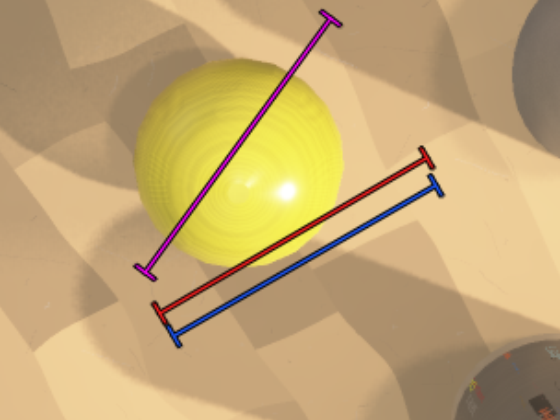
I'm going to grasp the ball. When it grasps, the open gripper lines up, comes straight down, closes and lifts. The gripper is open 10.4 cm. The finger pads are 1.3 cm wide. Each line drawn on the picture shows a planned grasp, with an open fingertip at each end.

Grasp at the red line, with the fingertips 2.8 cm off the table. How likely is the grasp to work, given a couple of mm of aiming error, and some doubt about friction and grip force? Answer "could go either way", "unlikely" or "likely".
unlikely
